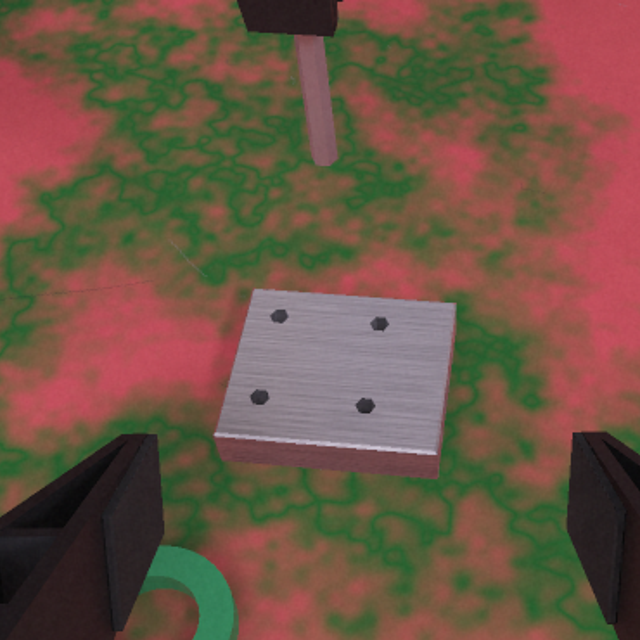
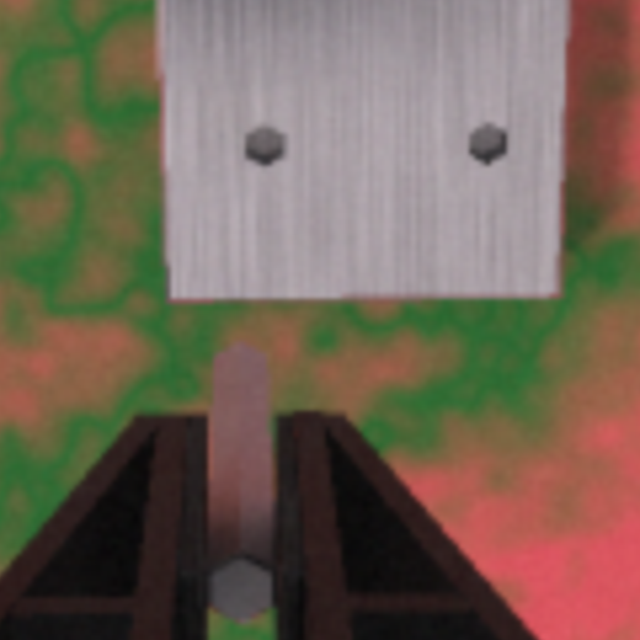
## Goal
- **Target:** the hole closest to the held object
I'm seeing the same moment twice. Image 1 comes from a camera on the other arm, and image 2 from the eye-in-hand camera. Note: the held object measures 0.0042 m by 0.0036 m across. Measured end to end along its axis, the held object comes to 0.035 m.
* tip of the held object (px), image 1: (324, 158)
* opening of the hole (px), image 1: (365, 405)
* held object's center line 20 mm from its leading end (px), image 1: (310, 51)
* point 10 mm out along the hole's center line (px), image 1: (362, 379)
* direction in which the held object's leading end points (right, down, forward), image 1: [0.02, 0.55, 0.83]
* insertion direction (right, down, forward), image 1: [0.02, 0.55, 0.83]
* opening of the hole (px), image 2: (264, 145)
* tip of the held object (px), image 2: (240, 369)
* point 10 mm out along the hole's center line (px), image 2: (266, 168)
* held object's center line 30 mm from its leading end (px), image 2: (241, 547)
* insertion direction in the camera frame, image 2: [-0.05, -0.33, 0.94]
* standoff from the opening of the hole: 0.073 m
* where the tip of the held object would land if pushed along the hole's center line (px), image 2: (239, 136)
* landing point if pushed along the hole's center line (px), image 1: (359, 415)

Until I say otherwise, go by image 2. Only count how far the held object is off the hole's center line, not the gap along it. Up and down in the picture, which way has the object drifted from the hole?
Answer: Up

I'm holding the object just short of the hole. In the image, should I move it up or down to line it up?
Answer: down

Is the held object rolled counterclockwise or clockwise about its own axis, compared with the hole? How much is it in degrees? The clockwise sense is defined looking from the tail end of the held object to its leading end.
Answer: clockwise, 1°
